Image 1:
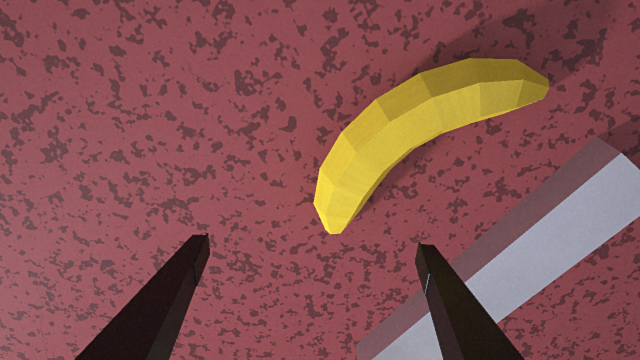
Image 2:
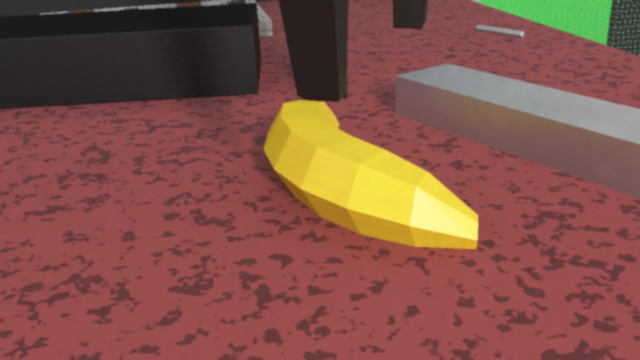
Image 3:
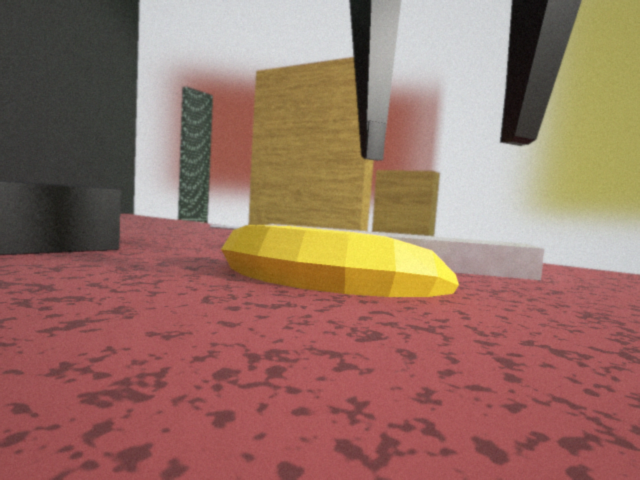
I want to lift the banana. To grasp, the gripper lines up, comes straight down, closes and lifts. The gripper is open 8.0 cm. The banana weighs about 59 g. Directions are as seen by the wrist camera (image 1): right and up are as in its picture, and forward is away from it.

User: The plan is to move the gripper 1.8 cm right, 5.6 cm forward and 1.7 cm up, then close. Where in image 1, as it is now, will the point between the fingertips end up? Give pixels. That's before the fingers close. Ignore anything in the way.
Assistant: (348, 197)

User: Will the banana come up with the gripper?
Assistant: Yes

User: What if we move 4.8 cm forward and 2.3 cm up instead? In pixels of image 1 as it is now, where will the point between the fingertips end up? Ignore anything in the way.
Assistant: (314, 185)

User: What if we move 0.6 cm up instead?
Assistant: (313, 231)

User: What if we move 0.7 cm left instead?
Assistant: (295, 247)

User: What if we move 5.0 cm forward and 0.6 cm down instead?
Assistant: (314, 244)

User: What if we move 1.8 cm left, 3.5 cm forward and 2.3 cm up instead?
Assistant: (276, 187)

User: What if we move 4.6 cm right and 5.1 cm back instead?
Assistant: (483, 279)
